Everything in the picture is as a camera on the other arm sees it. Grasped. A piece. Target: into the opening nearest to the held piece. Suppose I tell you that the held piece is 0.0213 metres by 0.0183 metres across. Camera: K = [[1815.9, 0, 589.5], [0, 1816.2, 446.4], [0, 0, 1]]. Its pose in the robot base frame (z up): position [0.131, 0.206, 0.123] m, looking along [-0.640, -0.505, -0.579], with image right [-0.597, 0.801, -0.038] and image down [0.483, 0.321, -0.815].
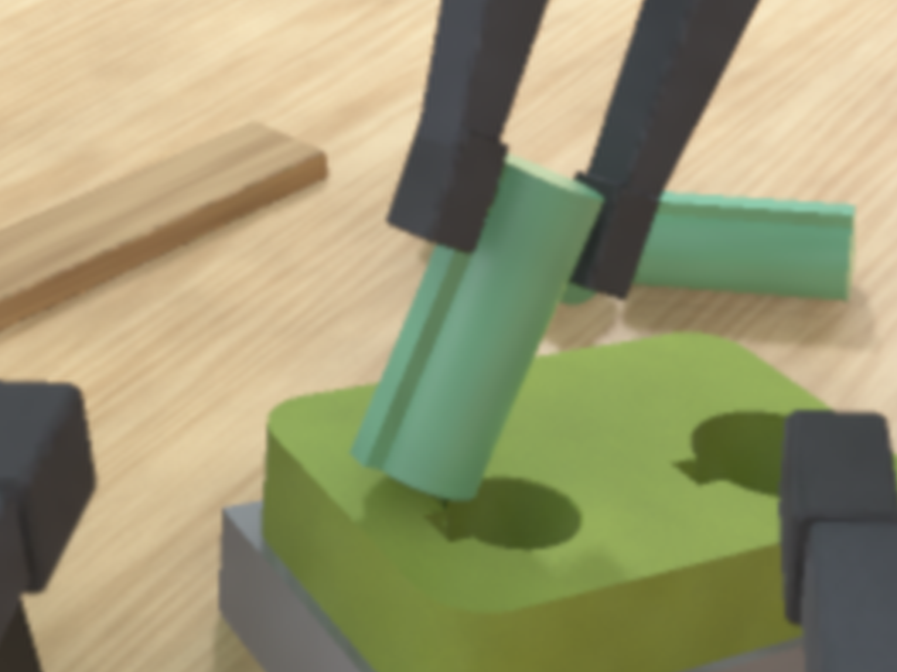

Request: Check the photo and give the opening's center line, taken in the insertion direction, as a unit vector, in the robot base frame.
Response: [0.20, -0.07, -0.98]
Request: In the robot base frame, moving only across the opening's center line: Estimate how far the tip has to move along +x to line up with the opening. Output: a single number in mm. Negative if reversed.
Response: -6.5
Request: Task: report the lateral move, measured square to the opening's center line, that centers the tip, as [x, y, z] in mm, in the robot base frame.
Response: [-6.5, 13.6, -2.3]
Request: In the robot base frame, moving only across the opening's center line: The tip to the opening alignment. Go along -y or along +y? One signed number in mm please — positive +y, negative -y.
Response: 13.6
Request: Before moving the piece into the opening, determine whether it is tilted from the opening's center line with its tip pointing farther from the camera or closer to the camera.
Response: closer
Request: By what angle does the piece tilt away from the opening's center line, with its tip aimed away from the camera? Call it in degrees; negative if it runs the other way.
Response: -14
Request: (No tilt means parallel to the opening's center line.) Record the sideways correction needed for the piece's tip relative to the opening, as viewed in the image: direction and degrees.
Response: Right, 16°
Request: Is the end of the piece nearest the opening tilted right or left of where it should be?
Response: left
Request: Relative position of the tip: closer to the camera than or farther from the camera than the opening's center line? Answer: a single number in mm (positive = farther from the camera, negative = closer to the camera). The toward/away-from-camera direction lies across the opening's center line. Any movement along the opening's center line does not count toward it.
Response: 2.7
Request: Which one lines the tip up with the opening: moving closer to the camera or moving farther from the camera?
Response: closer
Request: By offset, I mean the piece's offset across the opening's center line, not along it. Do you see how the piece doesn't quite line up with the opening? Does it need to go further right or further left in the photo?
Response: It needs to go further right.
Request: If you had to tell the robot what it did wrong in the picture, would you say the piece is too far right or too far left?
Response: I'd say it's too far left.
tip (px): (420, 472)
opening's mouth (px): (513, 512)
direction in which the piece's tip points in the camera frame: [-0.40, 0.89, 0.22]
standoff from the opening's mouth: 3.5 mm
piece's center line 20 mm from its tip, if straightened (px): (432, 356)
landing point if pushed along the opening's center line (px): (418, 491)
